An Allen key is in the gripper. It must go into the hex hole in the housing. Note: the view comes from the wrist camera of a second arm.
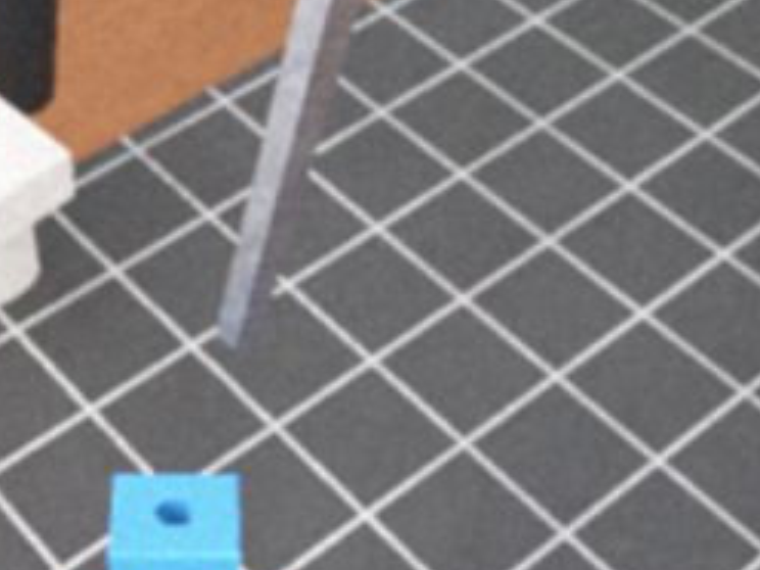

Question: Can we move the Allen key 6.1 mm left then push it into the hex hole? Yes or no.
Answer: No. Tilt the Allen key's back end 9° left and 15° farther from the camera, pivoting on its tip. Twist it 21° clockwise, as seen from its back end. Then make that move, and push it straight in.
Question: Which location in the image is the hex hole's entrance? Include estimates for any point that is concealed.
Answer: (175,512)
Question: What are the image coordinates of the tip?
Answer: (238,332)
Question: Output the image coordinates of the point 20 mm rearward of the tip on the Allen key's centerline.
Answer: (286,156)
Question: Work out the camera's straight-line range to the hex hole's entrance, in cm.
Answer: 11.8 cm
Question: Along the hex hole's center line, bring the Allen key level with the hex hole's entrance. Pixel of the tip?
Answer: (231,514)
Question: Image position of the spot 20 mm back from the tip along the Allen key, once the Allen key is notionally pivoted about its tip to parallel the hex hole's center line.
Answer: (246,115)
